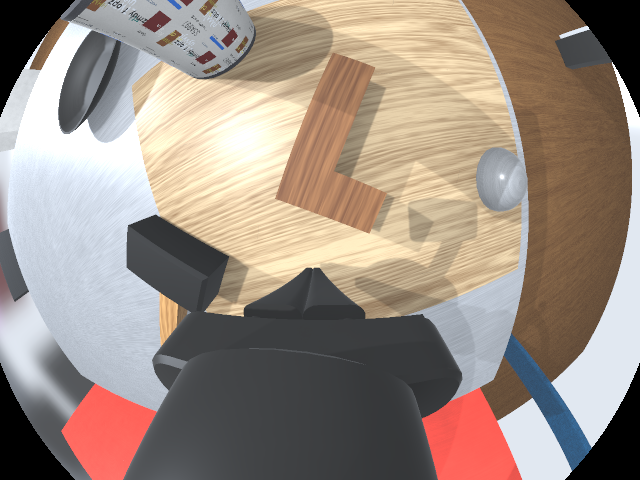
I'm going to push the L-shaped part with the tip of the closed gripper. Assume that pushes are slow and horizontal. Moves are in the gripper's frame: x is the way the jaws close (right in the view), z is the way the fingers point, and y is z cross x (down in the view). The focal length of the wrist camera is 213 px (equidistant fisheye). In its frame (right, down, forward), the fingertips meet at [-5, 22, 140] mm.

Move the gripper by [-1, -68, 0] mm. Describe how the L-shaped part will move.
It slides, and turns clockwise by about 10° (seen from above).

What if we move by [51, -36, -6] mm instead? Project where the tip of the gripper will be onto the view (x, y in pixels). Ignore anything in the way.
[396, 221]

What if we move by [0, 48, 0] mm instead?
[315, 326]

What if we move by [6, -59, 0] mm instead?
[319, 181]

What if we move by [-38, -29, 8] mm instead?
[256, 227]

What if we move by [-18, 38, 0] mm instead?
[291, 316]

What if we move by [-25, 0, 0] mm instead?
[276, 272]
